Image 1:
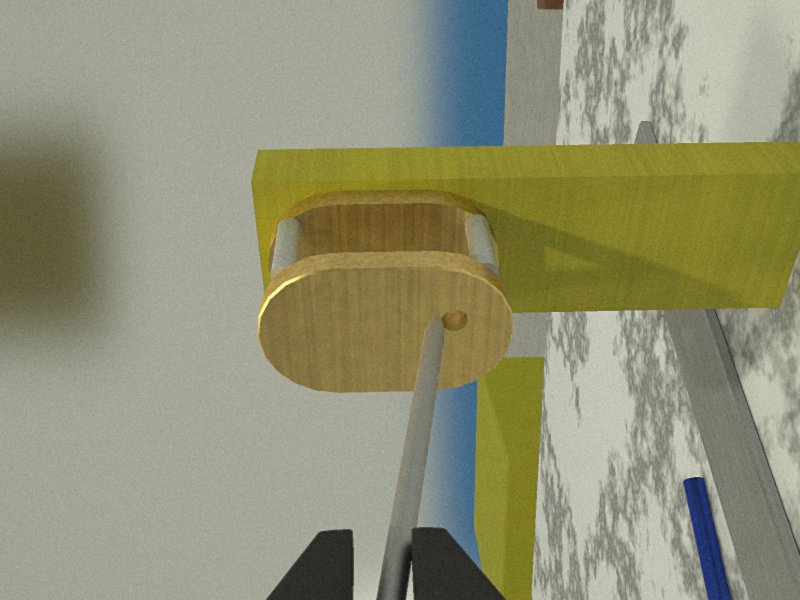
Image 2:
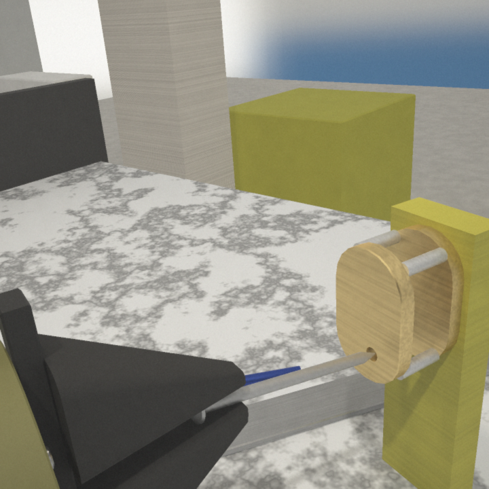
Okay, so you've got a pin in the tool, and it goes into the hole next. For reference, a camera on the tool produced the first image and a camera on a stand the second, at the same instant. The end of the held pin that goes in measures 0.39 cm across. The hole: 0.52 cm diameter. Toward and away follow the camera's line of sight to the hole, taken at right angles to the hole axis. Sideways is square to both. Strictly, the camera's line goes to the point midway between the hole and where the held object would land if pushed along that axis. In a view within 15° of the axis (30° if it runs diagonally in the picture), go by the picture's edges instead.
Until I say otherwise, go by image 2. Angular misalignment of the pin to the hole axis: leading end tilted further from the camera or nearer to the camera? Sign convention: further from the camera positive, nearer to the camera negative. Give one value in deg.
+7

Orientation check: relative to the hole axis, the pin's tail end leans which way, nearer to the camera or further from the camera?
Nearer

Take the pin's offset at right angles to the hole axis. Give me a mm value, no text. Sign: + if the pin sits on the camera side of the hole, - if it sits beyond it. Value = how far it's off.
5

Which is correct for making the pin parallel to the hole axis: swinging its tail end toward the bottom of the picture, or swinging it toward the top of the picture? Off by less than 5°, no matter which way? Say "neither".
Down

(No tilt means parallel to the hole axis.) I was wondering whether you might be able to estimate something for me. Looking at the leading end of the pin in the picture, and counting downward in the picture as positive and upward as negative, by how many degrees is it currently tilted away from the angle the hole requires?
+6°
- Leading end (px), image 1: (438, 313)
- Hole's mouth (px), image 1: (454, 320)
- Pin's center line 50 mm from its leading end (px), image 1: (403, 526)
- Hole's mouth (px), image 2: (371, 354)
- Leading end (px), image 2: (374, 353)
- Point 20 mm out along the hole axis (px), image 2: (326, 376)
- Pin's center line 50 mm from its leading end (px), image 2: (250, 391)
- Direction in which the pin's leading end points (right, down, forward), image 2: [0.84, -0.12, 0.54]
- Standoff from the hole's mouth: 3 mm
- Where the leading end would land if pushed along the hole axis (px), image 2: (380, 350)
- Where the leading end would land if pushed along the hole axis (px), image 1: (437, 304)

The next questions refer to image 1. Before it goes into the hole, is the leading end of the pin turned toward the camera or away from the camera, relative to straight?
away

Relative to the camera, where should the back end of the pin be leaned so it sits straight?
Away from the camera

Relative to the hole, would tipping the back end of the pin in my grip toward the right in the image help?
Yes

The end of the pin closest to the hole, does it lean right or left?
It leans right.
